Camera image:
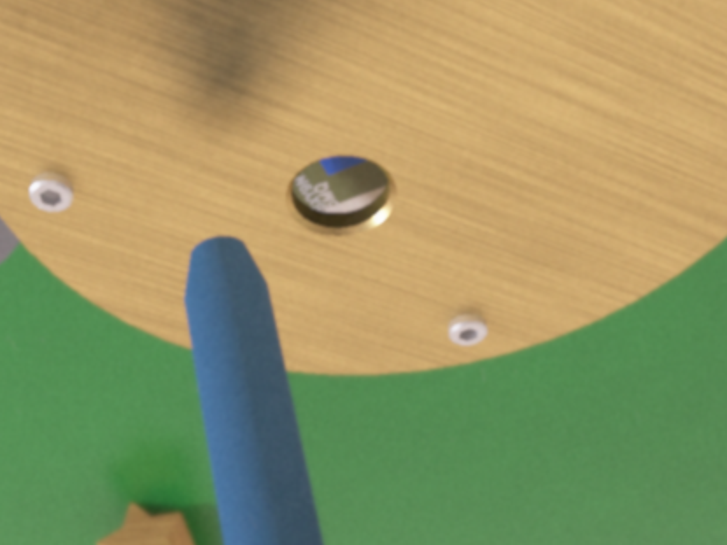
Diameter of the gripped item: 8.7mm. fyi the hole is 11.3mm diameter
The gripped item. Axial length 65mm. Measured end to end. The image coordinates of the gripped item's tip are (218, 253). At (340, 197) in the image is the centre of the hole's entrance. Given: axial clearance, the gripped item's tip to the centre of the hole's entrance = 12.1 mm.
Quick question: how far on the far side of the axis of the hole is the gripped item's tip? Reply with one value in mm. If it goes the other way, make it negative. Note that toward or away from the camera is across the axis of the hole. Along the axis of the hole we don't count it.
-4.2

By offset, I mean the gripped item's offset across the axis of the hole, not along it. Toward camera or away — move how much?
4.2 mm away from the camera.

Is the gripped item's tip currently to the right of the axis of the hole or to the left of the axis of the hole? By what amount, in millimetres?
Left, 13.4 mm

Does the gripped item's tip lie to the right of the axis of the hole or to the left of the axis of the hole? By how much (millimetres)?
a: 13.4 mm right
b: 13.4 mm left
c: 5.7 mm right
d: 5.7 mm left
b

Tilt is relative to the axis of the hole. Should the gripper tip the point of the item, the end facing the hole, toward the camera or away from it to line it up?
Away from it

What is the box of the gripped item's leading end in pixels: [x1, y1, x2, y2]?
[190, 235, 246, 270]

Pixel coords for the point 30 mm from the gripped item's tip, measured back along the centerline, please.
(268, 517)

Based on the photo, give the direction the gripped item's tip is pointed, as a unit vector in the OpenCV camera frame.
[-0.15, -0.85, 0.50]

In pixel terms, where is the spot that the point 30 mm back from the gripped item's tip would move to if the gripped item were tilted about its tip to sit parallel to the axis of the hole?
(212, 504)

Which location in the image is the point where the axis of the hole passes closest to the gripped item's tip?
(346, 276)

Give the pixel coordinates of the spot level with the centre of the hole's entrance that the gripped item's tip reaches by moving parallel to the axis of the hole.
(220, 173)

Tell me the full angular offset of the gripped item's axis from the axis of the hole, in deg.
12 deg
